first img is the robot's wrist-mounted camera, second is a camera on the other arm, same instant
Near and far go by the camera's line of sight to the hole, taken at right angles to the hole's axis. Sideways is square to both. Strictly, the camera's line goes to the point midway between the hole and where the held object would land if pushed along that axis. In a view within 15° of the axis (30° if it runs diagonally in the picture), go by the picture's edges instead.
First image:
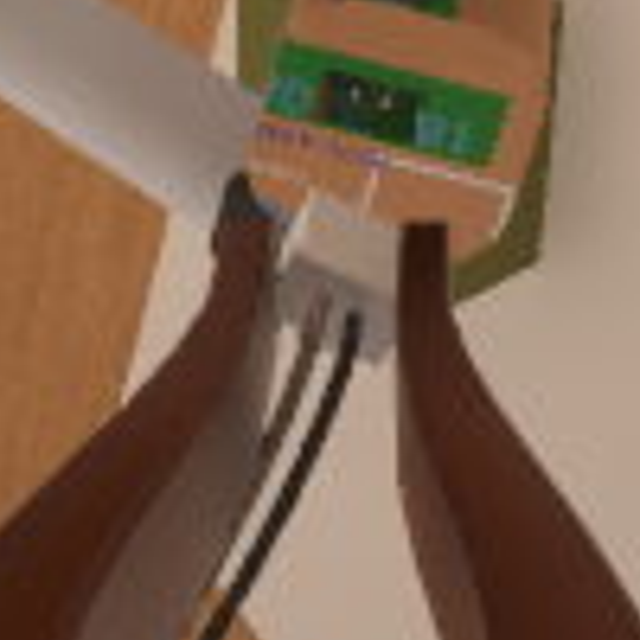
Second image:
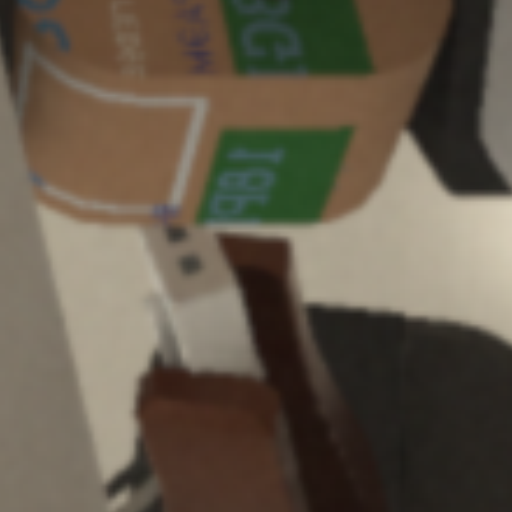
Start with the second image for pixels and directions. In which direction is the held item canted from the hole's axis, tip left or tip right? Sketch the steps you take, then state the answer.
Tip at [183, 248]
10 mm back along its center line: [199, 308]
If it were straight, that would be at [165, 310]
The difference has a component of 32.7 px right
At about 12.49 px/mm, that's 32.7 / 12.49 = 2.6 mm
Its tail end leans asin(2.6 / 10) = 15° that way, so its tip points left
Answer: Left

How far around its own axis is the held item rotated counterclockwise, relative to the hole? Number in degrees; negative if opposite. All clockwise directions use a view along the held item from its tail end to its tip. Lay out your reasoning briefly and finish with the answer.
Across its tip, its midline runs from [150, 260] to [215, 236]
Matched to the hole, that would run from [148, 253] to [217, 243]
So it's rolled about 13° clockwise
Answer: -13

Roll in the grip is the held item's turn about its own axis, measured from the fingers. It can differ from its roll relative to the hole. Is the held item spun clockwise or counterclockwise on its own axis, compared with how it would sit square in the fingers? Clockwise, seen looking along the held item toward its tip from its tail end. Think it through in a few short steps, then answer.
Across its tip, its midline runs from [150, 260] to [215, 236]
Square in the fingers, that would run from [148, 245] to [217, 251]
So it's rolled about 28° clockwise
Answer: Clockwise
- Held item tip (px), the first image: [346, 234]
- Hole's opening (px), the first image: [369, 107]
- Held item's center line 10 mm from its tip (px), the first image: [340, 279]
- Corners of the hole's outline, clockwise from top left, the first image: [326, 67], [428, 94], [411, 146], [310, 119]
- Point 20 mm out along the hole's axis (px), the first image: [345, 239]
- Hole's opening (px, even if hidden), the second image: [221, 109]
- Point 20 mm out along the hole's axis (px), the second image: [180, 251]
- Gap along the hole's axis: 19.5 mm
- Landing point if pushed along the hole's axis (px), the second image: [223, 110]
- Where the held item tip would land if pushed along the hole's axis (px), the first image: [369, 106]

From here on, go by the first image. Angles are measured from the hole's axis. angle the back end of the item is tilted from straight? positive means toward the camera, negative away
+16°

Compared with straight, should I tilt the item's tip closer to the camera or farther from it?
Closer to the camera.

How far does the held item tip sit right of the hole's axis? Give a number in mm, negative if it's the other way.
0.0
